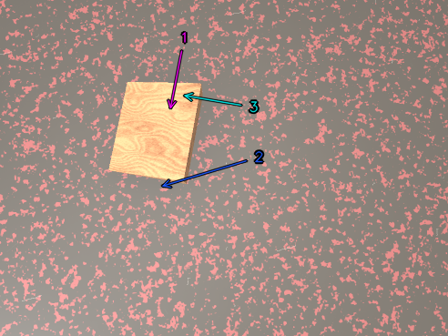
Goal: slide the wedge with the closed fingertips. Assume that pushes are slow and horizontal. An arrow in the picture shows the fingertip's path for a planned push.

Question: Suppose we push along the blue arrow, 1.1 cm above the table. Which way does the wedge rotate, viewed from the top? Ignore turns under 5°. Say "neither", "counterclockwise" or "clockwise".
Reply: clockwise
